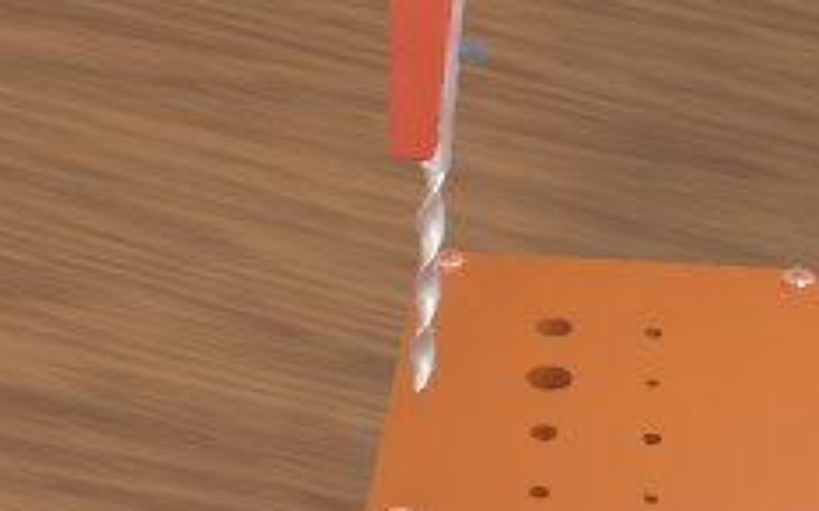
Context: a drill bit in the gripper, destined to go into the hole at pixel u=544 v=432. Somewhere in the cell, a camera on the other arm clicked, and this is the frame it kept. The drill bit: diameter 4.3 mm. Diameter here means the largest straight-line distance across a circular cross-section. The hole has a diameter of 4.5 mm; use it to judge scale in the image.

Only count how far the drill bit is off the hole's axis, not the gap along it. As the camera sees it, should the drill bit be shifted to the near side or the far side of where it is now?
the near side
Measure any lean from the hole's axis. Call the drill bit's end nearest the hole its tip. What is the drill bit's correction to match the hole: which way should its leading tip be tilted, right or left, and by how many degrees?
Right, 4 degrees
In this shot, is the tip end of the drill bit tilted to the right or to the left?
It's tilted to the left.
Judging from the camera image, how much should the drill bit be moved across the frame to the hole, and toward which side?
19.6 mm toward the right
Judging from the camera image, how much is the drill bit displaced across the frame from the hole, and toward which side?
19.6 mm toward the left
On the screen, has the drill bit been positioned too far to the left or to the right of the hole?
It has been positioned too far to the left.
